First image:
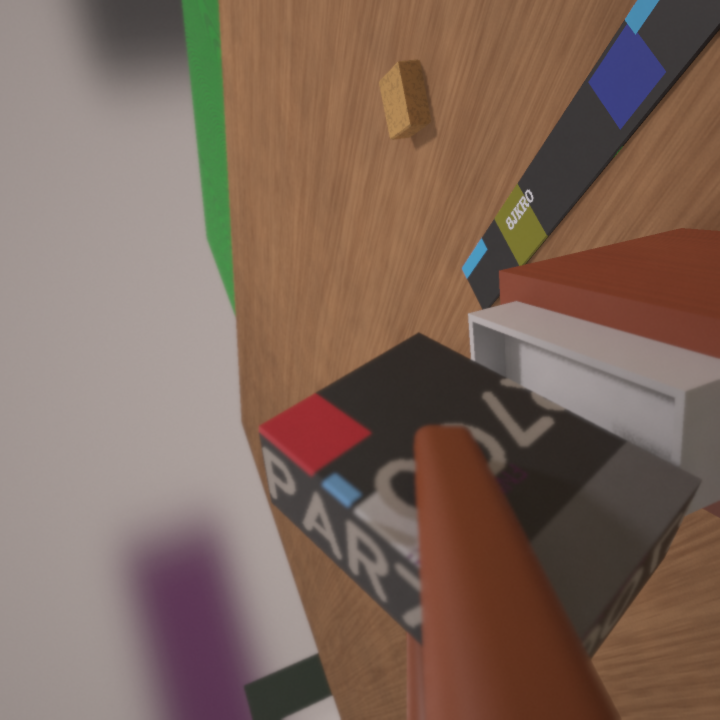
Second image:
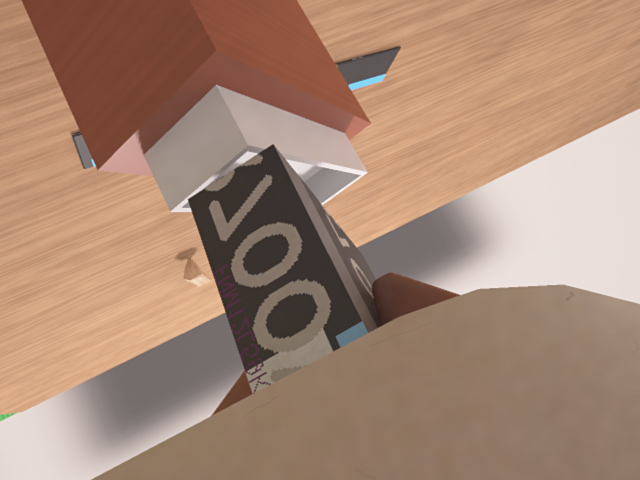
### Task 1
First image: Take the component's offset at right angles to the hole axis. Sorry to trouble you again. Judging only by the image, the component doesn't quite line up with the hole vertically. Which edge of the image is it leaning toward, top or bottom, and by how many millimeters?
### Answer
Bottom, 5 mm
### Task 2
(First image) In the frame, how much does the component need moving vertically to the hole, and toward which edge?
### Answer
5 mm, toward the top edge
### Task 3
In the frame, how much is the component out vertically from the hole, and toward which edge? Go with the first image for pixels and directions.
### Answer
5 mm, toward the bottom edge
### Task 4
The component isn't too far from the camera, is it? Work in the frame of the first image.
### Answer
No, it isn't.
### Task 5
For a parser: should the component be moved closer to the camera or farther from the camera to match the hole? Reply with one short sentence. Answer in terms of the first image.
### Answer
It should be moved farther from the camera.
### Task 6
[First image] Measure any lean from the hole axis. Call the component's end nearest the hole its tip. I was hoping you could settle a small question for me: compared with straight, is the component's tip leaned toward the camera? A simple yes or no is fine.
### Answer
No
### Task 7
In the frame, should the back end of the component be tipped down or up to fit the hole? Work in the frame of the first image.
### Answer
up
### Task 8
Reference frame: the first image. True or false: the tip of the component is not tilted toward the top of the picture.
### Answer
False
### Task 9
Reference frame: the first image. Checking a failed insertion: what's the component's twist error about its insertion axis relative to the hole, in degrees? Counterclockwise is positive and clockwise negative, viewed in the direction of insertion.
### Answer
-17°
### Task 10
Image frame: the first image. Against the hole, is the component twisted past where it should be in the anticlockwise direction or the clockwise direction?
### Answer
clockwise
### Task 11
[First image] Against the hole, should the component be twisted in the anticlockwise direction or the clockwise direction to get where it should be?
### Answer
anticlockwise
